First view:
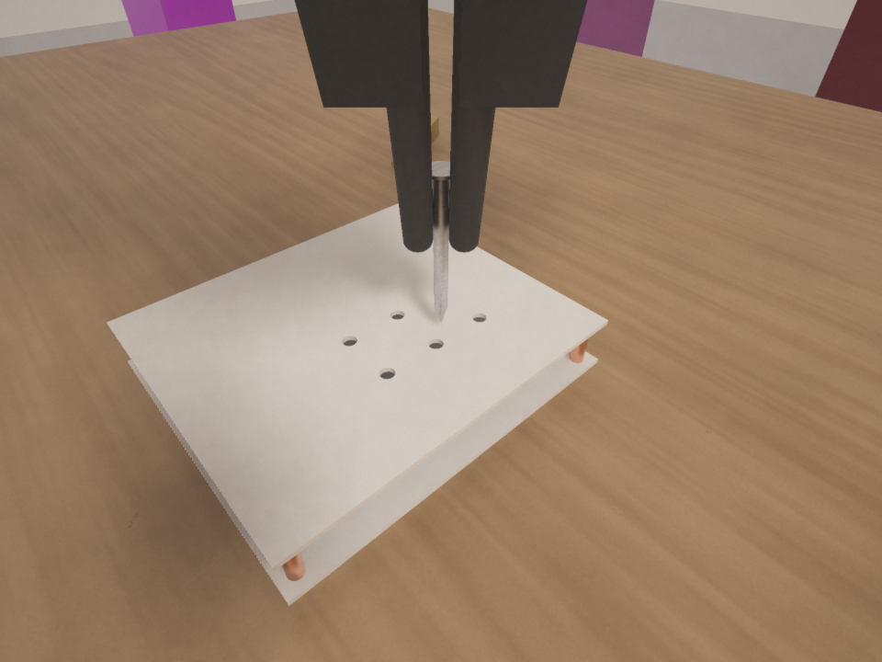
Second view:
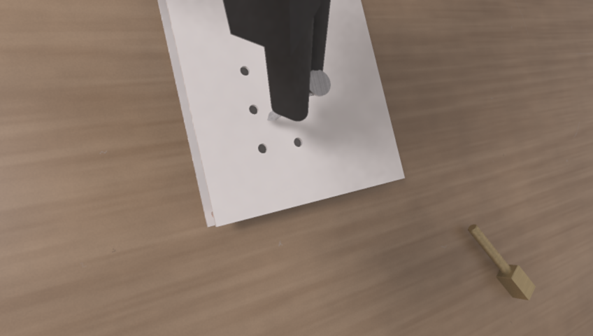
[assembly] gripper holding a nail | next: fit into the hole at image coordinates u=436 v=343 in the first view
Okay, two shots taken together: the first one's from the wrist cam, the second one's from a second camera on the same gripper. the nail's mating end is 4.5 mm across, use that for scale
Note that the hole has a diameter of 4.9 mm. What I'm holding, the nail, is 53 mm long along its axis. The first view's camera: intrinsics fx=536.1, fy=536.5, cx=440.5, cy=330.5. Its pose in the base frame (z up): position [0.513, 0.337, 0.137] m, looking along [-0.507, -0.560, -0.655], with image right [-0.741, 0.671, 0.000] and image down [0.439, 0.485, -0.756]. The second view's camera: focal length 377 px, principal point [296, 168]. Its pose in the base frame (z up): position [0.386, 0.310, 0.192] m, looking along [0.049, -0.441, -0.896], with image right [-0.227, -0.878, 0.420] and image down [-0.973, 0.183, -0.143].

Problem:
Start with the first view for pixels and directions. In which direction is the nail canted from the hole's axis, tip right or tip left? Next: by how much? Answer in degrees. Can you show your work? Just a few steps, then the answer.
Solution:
Tip at [440, 321]
50 mm back along its center line: [440, 179]
If it were straight, that would be at [440, 179]
The difference has a component of 0.0 px left
At about 3.7 px/mm, that's 0.0 / 3.7 = 0.0 mm
Its tail end leans asin(0.0 / 50) = 0° that way
Final answer: 0°

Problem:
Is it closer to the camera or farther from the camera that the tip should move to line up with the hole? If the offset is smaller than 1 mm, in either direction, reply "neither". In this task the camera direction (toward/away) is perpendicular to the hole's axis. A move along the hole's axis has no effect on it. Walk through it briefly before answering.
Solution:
The first view: tip at [440, 321], hole at [436, 343]
The second view: tip at [267, 119], hole at [253, 109]
Let g be the gap along the axis, d the offset away from the first view's camera, and s the offset to the right in the first view
s ≈ 1.7 mm
In the first view it looks 7.4 mm out along the axis: 0.74 g + 0.67 d = 7.4
In the second view it looks 8.3 mm across the axis (down is positive): 0.96 d + 0.29 s = 8.3
Solving: g = 2.6 mm, d = 8.1 mm
Final answer: Closer
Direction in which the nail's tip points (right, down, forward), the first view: [0.00, 0.76, 0.65]
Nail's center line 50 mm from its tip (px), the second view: [314, 85]
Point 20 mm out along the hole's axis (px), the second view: [268, 96]
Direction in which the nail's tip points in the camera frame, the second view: [-0.42, 0.14, 0.90]
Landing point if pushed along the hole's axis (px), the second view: [266, 121]
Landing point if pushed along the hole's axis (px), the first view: [440, 327]

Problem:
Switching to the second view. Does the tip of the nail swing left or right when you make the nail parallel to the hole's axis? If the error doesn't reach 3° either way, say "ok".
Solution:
ok
